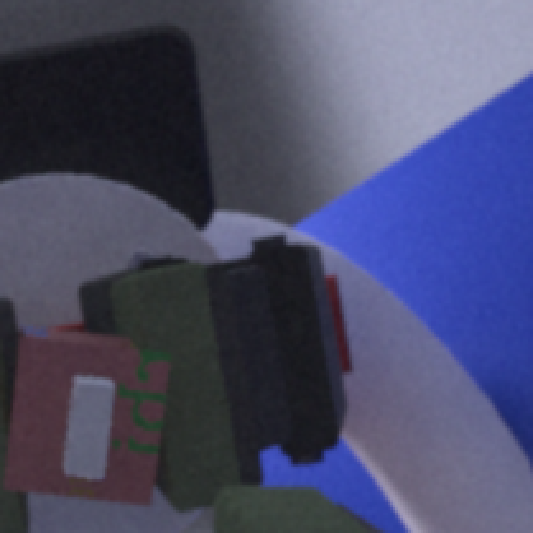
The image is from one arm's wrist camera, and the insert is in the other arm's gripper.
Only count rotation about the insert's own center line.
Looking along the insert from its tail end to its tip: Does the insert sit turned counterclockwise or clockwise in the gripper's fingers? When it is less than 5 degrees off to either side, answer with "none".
counterclockwise
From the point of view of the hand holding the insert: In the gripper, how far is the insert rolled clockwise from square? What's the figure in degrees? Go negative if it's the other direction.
-17
